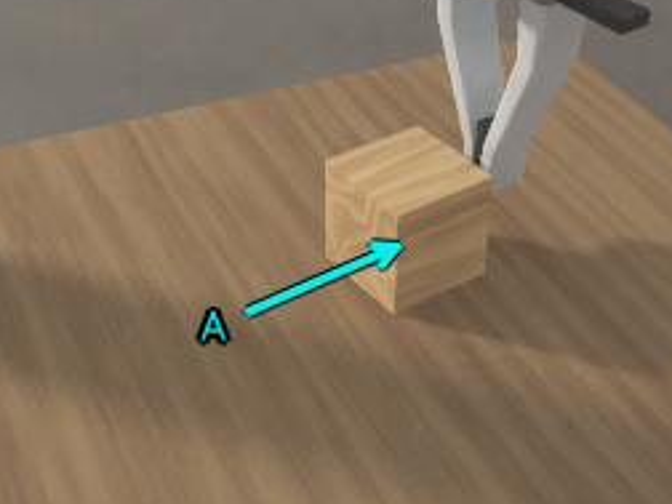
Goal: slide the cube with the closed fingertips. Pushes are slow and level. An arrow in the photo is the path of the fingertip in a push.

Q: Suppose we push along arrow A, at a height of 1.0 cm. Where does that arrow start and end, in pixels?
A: From [248, 311] to [396, 246]

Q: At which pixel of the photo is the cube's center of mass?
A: [406, 217]

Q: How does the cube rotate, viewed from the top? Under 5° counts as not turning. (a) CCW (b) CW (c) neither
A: c
